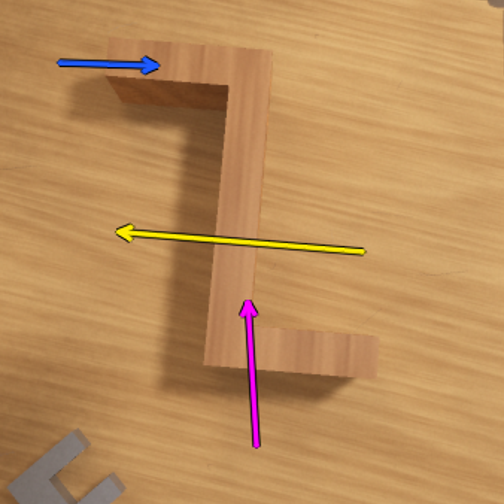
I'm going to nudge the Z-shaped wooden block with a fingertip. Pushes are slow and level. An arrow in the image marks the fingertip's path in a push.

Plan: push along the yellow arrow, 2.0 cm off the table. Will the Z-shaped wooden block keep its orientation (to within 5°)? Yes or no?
No
